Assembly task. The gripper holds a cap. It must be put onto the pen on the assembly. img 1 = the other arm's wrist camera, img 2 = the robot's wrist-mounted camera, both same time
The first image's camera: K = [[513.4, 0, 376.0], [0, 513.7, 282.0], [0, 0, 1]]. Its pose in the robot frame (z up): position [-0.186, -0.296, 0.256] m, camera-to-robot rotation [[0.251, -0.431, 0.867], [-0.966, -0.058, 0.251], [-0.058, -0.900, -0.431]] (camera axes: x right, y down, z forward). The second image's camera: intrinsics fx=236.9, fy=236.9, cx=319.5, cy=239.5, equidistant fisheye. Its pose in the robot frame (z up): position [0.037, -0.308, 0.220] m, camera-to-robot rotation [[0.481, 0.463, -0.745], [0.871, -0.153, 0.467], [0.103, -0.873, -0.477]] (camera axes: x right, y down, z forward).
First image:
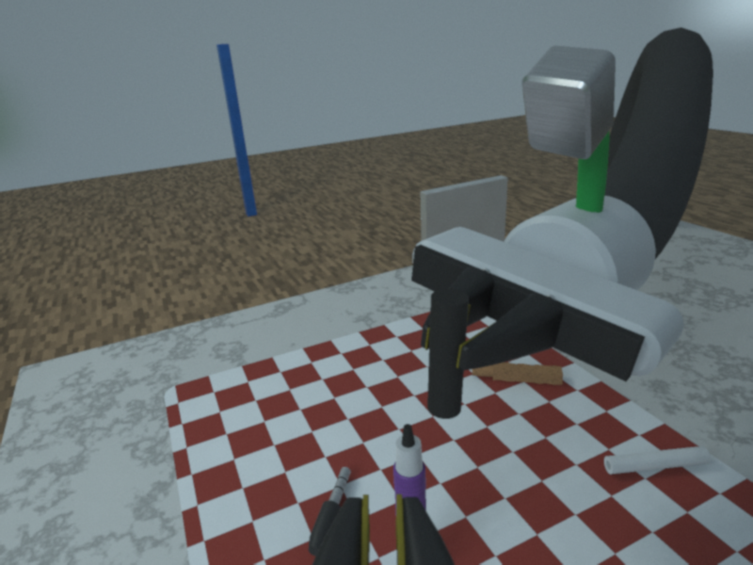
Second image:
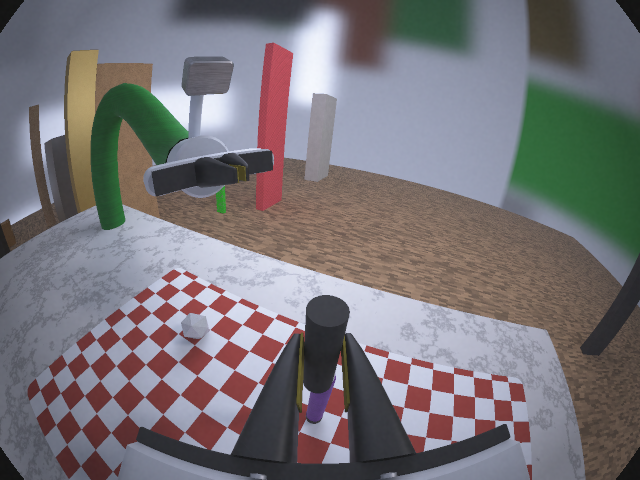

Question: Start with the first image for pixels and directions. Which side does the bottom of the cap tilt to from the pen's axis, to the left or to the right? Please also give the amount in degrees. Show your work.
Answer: Bottom at (444, 408)
50 mm back along its center line: (449, 307)
If it were straight, that would be at (444, 307)
The difference has a component of 5.1 px to the right
At about 2.56 px/mm, that's 5.1 / 2.56 = 2.0 mm
Its tail end leans asin(2.0 / 50) = 2° that way, so its bottom points to the left
Answer: 2° left

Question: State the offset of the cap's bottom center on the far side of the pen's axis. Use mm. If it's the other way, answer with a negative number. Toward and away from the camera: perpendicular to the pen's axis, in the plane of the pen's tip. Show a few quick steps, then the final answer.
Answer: The first image: bottom at (444, 408), pen at (407, 426)
The second image: bottom at (317, 380), pen at (329, 358)
Let g be the gap along the axis, d the offset away from the first image's camera, and s the offset to the right in the first image
s ≈ 15.9 mm
In the first image it looks 7.3 mm out along the axis: 0.75 g + 0.66 d - 0.03 s = 7.3
In the second image it looks -13.0 mm out along the axis: 0.55 g - 0.51 d - 0.66 s = -13.0
Solving: g = 3.1 mm, d = 8.3 mm
Answer: +8.3
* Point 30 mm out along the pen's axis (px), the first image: (405, 368)
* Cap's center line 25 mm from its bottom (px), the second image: (321, 356)
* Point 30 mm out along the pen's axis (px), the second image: (337, 324)
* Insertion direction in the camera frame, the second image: [-0.10, 0.87, 0.48]
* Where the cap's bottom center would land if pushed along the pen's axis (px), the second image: (316, 383)
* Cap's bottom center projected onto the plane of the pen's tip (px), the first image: (444, 413)

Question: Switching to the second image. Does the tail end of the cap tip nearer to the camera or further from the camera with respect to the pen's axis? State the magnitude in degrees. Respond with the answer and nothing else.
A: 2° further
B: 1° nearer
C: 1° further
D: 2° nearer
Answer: D

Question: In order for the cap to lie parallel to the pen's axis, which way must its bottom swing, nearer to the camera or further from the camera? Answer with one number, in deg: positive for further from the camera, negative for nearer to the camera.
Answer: -2

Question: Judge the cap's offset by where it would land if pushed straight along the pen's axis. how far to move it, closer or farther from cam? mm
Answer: farther, 17.6 mm

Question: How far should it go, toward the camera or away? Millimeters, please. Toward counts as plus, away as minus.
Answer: -17.6 mm
